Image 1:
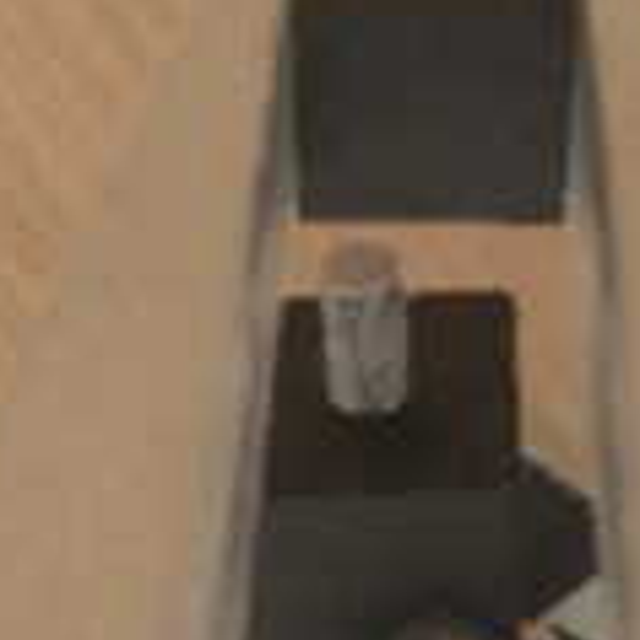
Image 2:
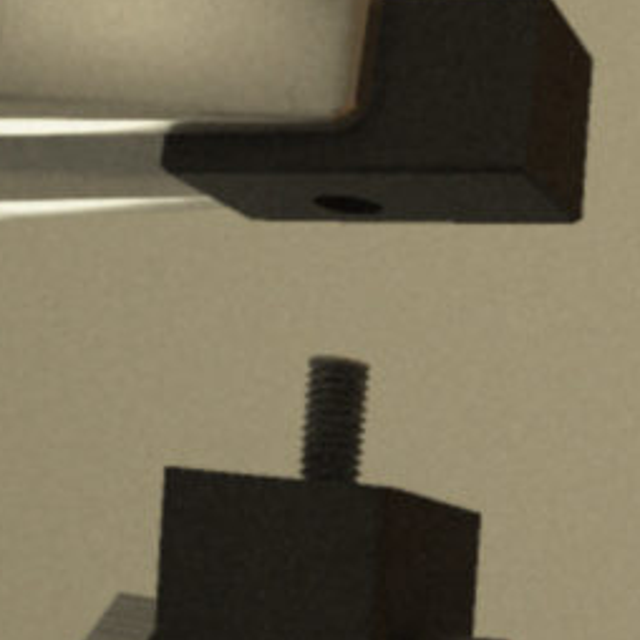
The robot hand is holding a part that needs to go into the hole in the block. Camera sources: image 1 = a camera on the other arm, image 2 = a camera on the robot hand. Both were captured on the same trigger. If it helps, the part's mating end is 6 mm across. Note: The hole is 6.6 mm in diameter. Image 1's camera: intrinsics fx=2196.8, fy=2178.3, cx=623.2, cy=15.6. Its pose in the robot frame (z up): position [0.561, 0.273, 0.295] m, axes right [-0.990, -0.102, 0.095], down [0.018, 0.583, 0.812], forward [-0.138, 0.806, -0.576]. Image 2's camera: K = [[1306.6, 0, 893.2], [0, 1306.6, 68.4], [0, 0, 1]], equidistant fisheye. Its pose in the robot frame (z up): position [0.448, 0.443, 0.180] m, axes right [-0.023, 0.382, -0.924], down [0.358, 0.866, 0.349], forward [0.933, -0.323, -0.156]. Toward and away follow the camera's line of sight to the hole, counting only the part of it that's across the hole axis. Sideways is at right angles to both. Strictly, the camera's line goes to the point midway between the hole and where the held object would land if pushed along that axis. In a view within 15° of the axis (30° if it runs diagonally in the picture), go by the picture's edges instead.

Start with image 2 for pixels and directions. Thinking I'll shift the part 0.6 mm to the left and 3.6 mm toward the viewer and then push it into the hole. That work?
Not yet. Tilt the part's back end 3 degrees away from the viewer, pivoting on its tip. Then make that move, and slide it straight in.
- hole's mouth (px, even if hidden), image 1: (410, 102)
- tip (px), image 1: (359, 265)
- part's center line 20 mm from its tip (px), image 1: (377, 468)
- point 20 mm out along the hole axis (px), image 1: (408, 324)
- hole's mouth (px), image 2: (347, 204)
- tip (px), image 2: (339, 362)
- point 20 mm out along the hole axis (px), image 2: (328, 429)
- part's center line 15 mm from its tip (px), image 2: (325, 528)
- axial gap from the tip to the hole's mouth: 13.6 mm
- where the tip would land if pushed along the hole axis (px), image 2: (353, 214)
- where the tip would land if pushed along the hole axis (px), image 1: (358, 110)
